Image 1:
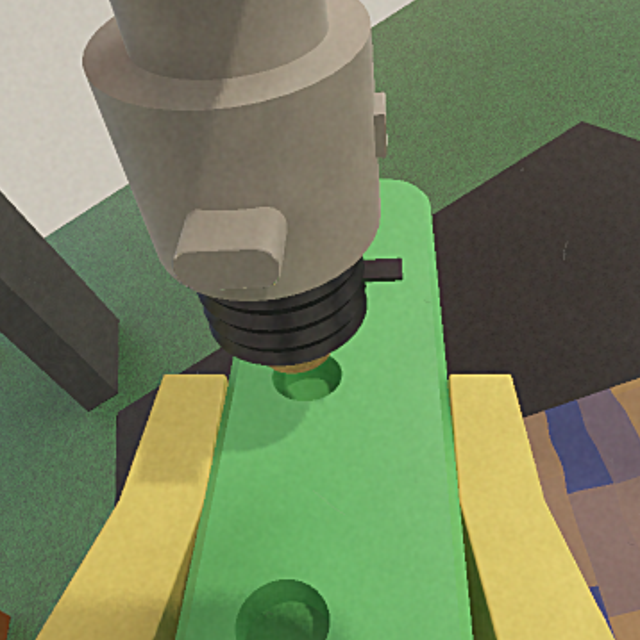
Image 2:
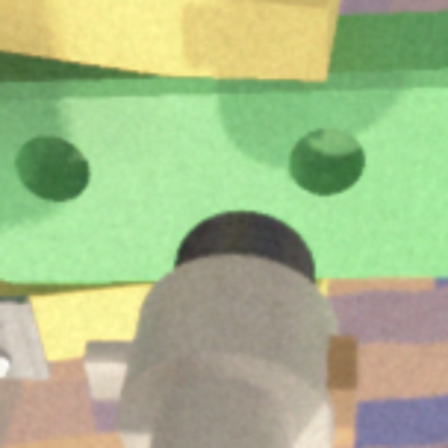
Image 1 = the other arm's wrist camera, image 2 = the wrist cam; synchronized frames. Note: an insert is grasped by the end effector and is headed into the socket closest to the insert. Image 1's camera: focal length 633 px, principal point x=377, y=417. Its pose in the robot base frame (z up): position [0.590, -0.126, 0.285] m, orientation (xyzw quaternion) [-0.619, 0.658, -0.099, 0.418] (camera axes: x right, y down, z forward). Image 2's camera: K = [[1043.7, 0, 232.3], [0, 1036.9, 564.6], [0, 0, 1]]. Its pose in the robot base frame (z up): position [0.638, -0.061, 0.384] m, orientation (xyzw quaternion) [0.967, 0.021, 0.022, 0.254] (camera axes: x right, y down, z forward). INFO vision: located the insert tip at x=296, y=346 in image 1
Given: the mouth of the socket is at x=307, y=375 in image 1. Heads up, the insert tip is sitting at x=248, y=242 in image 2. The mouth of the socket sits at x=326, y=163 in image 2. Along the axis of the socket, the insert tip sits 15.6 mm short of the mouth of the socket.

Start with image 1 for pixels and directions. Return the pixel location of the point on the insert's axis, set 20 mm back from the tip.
x=264, y=197

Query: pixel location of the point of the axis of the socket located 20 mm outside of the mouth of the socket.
x=293, y=263

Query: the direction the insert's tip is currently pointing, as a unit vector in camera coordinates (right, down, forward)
[0.05, 0.61, 0.79]

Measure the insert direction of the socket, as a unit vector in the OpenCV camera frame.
[0.00, 0.64, 0.77]

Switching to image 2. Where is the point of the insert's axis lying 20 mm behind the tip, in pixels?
x=235, y=344

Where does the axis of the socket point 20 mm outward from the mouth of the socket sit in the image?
x=328, y=258

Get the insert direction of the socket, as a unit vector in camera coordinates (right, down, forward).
[0.04, -0.82, 0.57]

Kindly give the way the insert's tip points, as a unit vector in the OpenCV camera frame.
[0.08, -0.79, 0.61]

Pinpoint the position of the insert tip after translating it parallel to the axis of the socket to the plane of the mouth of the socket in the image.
x=252, y=170

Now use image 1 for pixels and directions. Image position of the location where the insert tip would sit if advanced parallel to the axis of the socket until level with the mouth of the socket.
x=307, y=428

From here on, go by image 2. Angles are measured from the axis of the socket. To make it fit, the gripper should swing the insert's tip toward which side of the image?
Left

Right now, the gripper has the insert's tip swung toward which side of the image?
Right

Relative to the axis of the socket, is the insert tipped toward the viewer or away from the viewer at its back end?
toward

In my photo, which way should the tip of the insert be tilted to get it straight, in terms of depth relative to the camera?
Toward the camera

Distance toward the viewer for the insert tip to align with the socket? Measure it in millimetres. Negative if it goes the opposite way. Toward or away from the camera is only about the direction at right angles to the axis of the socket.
+1

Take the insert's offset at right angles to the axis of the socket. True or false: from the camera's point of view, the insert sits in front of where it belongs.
False

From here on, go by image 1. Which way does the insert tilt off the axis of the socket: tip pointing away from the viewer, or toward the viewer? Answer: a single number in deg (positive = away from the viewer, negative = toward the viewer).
+2

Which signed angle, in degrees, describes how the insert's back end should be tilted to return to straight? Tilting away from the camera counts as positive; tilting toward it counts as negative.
+2°

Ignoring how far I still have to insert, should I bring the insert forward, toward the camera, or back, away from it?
I should bring it back.

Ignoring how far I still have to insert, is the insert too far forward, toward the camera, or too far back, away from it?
It's too far forward.
